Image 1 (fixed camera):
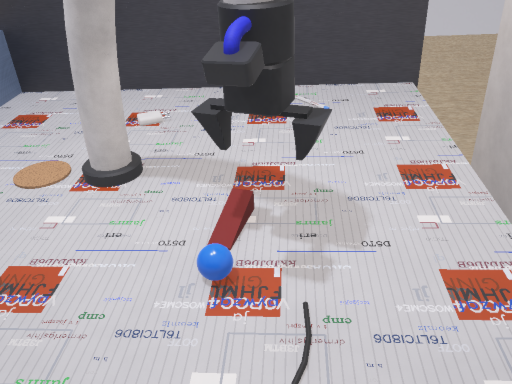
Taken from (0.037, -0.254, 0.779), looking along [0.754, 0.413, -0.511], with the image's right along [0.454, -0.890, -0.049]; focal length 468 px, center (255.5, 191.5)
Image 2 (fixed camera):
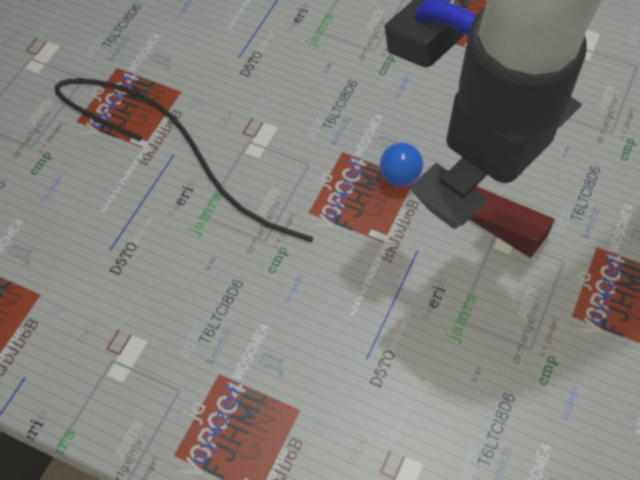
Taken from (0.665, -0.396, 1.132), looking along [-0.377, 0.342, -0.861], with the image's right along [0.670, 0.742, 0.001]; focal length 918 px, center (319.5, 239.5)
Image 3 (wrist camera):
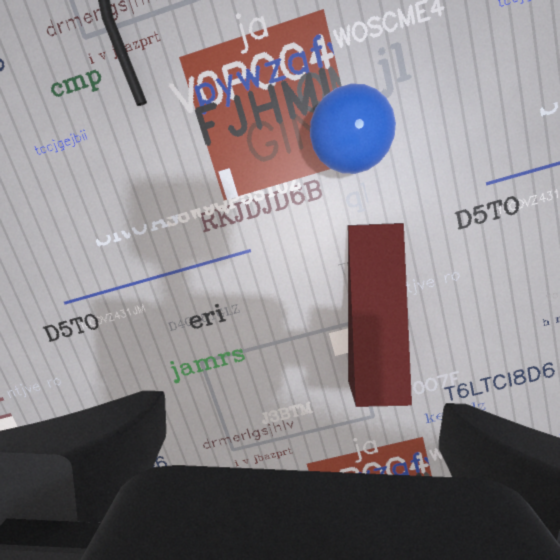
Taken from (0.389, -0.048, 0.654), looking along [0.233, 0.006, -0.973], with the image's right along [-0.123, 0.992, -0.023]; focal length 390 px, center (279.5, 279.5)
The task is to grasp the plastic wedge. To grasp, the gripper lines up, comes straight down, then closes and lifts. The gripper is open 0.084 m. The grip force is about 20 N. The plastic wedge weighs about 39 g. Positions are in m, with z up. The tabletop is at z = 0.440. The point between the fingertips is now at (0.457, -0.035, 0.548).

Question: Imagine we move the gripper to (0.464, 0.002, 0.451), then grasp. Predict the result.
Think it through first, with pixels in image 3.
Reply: Open fingertips: (285, 333) and (437, 339)
Their height above the table: 0.011 m
Way in: clear.
The fingers overlap it by 0.012 m from their tips.
Width at the pads: 0.029 m
Once gripped, the pads press on it head-on.
Weight: about 39 g
Center of mass: (377, 333), 0.003 m horizontally from the middle of where it's gripped
The pads can hold that.
Answer: It's held firmly, and lifts cleanly.

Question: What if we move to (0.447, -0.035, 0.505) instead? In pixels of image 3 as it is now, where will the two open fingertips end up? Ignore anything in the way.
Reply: (199, 332) and (406, 340)

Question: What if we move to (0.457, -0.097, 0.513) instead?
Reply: (36, 344) and (250, 353)

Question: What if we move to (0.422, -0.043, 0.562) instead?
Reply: (122, 314) and (459, 327)

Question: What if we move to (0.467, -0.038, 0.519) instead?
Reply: (180, 393) and (399, 402)
